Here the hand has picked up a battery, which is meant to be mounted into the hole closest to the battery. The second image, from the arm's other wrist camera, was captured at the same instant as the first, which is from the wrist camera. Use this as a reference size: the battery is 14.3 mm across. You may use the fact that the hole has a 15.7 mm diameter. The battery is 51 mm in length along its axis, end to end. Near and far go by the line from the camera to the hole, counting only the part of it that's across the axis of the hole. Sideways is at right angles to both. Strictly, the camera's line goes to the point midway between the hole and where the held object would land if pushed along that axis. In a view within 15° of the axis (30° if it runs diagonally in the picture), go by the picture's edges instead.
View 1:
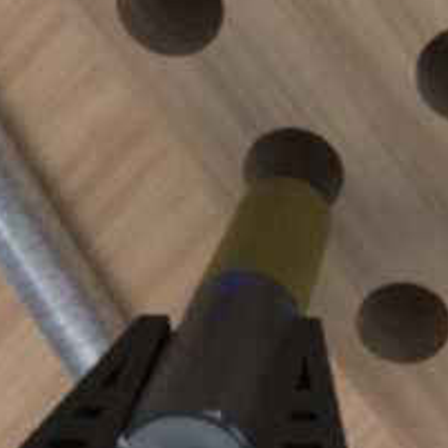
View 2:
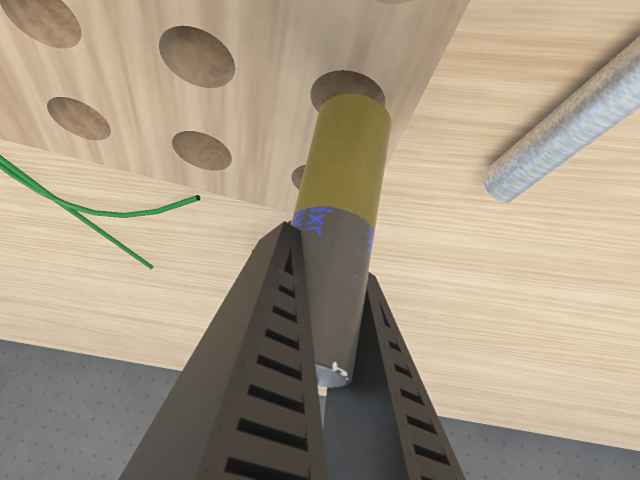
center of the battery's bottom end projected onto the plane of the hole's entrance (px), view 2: x=360, y=92
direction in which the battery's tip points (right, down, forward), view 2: [0.19, -0.86, 0.47]
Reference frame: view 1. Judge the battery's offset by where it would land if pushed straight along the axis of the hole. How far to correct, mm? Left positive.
1.3 mm
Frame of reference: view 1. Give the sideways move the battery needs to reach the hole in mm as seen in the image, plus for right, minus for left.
-1.3 mm
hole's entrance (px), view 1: x=293, y=174
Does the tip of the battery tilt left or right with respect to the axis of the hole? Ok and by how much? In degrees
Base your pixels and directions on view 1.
0 deg
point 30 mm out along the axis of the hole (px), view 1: x=247, y=283
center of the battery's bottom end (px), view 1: x=284, y=219
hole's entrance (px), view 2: x=347, y=99
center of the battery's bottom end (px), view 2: x=355, y=119
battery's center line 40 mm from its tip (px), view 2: x=316, y=311
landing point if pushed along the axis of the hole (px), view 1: x=294, y=195
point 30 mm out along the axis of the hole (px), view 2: x=320, y=223
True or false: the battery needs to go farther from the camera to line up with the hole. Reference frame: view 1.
False
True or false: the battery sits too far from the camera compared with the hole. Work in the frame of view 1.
True
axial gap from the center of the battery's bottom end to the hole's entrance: 7.4 mm
